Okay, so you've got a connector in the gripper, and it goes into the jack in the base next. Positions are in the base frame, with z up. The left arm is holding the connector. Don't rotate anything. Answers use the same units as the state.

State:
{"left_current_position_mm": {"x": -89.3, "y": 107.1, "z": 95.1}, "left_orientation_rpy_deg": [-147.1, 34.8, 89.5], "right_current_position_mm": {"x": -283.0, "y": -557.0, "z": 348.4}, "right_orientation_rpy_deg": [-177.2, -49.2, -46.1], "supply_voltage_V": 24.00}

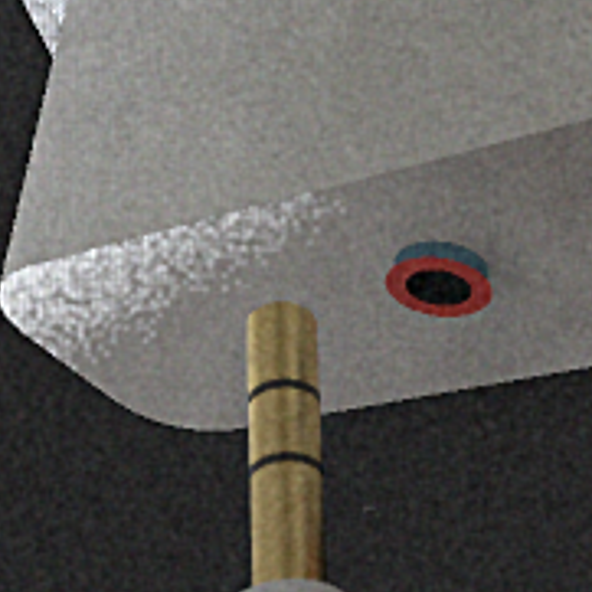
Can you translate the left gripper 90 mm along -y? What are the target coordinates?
{"x": -89.3, "y": 17.1, "z": 95.1}
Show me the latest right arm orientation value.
[-177.2, -49.2, -46.1]
